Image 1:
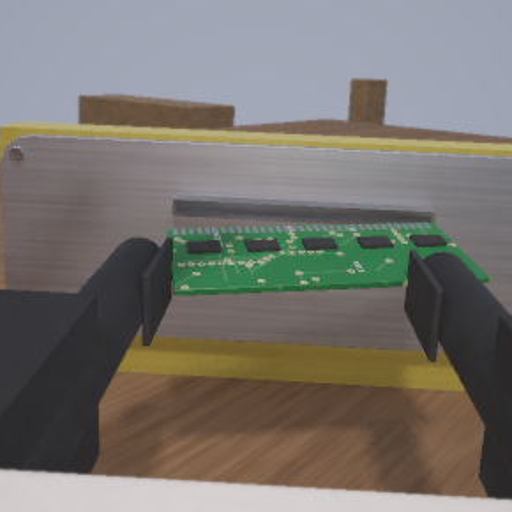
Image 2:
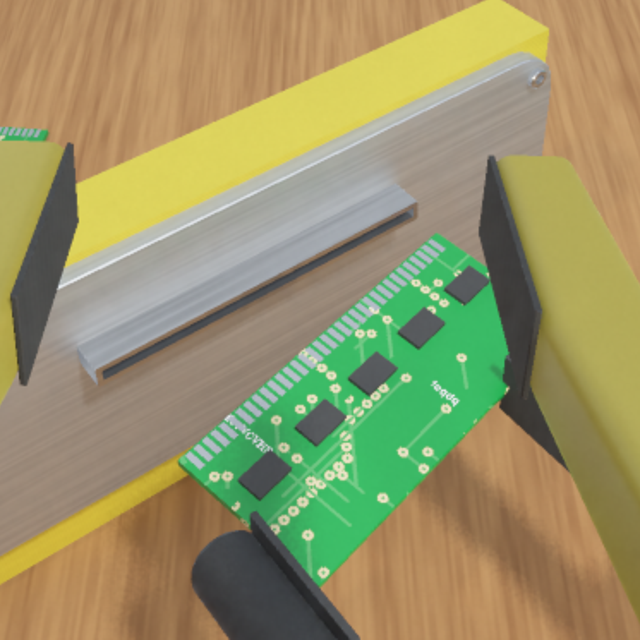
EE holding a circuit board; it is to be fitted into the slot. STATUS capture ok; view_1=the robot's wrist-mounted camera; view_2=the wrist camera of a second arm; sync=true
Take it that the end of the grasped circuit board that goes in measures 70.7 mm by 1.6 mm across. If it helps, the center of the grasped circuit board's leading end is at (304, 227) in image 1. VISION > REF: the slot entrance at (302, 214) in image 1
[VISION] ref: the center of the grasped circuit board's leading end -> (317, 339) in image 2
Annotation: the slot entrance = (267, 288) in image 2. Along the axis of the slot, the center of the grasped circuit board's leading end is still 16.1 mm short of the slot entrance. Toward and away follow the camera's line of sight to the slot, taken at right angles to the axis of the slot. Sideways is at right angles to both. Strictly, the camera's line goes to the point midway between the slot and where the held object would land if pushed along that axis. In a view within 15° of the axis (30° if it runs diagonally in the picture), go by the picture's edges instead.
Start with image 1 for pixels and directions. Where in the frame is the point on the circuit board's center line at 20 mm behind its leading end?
(324, 262)
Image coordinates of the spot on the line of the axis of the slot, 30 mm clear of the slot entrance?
(306, 242)
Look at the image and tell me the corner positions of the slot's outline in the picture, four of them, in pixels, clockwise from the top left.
(179, 203), (428, 216), (427, 224), (179, 212)
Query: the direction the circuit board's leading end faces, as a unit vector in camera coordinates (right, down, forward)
[-0.17, -0.39, 0.91]
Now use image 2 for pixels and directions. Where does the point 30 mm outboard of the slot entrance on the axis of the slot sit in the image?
(364, 385)
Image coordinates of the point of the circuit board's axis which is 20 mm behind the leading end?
(402, 405)
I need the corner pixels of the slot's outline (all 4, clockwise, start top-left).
(105, 369), (410, 209), (410, 218), (107, 378)
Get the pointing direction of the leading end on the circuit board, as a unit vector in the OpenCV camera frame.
[-0.74, -0.55, 0.40]
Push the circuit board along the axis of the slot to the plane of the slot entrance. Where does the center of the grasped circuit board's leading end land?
(267, 289)
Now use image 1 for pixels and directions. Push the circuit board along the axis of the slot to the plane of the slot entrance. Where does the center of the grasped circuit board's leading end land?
(302, 214)
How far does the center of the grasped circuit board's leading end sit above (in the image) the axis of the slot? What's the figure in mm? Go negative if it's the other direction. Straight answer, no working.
0.0
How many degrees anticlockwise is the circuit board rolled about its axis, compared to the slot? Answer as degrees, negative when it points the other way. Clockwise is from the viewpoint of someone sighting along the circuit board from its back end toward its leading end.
0
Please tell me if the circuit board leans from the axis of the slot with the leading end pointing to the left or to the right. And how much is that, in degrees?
12 degrees left
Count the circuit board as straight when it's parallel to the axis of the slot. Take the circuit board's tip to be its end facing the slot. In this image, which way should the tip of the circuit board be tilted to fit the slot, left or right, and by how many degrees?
Right, 12 degrees
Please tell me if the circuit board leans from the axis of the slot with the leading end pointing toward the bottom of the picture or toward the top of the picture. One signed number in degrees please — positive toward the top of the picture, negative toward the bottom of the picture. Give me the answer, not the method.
+10
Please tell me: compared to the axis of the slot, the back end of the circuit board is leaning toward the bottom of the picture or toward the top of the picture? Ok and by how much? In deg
10 degrees down
